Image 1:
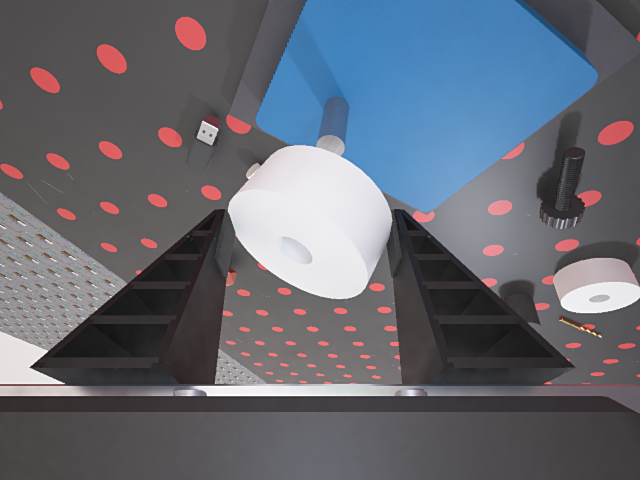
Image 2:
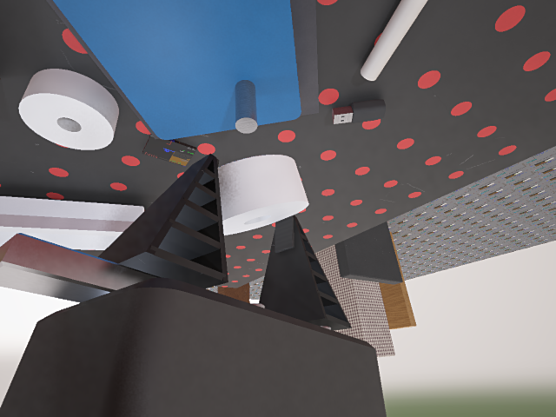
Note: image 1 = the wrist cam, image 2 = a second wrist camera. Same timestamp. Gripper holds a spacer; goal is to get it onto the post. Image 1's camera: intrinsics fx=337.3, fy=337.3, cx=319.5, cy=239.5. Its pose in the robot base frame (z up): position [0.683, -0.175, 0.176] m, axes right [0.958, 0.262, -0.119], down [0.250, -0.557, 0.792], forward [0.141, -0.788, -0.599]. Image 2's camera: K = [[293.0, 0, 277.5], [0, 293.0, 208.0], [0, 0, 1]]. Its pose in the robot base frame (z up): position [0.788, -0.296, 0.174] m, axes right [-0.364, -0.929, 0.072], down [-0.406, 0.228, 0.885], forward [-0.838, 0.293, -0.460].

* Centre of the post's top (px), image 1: (330, 147)
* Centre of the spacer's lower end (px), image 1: (324, 206)
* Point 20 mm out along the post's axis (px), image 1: (324, 185)
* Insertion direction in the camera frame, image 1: [0.12, -0.79, 0.60]
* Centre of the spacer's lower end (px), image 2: (245, 178)
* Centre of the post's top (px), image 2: (246, 125)
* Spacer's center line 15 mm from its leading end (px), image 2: (255, 211)
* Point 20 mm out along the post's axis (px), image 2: (247, 160)
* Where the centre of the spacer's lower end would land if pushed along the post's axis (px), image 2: (244, 125)
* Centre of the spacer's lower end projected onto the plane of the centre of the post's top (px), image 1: (333, 146)

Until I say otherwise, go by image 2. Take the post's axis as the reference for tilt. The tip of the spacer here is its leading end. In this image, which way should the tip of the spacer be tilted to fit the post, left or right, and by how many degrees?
Right, 14 degrees

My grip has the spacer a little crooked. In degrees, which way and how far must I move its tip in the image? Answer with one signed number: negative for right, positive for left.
-14°

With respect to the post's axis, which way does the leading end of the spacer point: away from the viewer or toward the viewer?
Toward

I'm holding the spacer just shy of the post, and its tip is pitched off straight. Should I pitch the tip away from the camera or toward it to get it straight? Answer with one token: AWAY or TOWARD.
AWAY

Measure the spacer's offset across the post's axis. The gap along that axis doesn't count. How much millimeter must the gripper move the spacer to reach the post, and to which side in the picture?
1 mm to the right

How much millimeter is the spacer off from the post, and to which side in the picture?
1 mm to the left

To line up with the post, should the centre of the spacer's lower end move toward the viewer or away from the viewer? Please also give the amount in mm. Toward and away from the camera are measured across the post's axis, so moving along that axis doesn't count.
0 mm

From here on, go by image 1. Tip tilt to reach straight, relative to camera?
3° away from the camera.
